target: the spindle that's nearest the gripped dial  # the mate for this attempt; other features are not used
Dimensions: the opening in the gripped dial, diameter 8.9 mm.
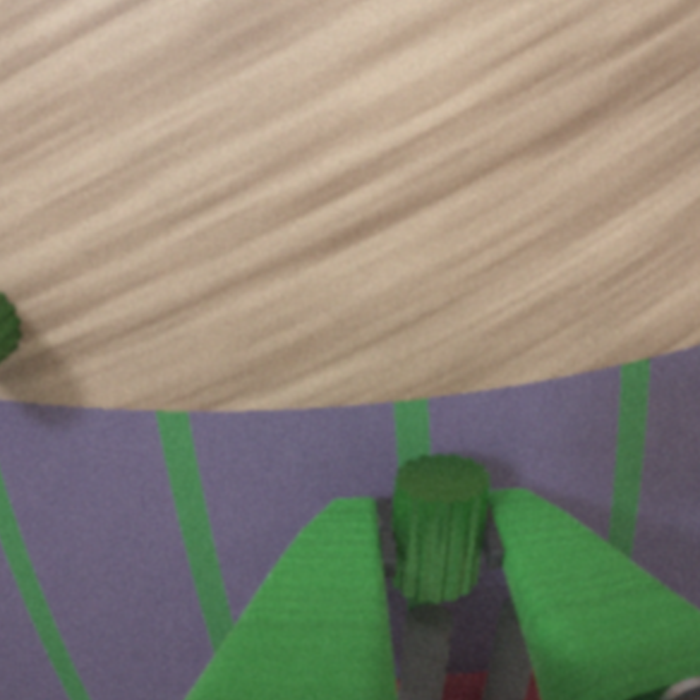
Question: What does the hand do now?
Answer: It's lined up and straight, so push it straight on.
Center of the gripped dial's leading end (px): (433, 574)
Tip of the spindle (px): (429, 614)
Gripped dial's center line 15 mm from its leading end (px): (439, 512)
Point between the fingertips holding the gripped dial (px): (430, 503)
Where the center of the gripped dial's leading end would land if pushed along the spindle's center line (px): (429, 614)
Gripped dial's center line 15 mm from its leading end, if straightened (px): (439, 512)
